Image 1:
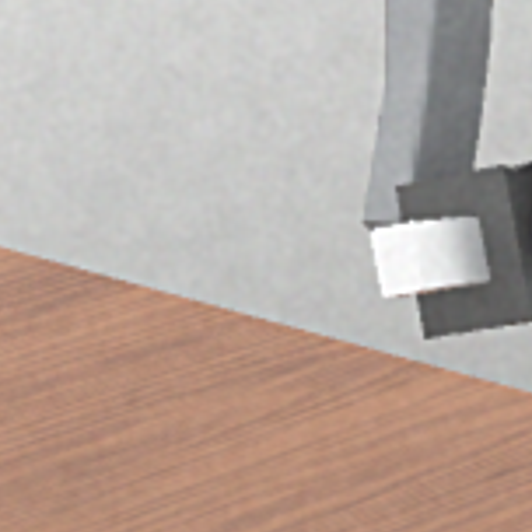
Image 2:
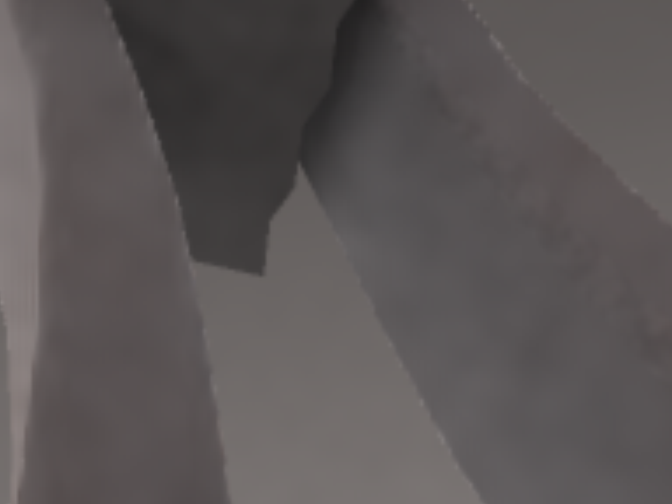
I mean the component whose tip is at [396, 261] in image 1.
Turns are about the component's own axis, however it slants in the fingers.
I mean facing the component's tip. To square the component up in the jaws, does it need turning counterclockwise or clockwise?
clockwise
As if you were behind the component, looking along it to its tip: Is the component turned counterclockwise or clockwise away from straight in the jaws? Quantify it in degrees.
clockwise, 15 degrees
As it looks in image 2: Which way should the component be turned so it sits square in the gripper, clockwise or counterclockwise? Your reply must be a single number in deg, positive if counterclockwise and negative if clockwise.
15
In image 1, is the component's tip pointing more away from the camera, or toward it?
toward
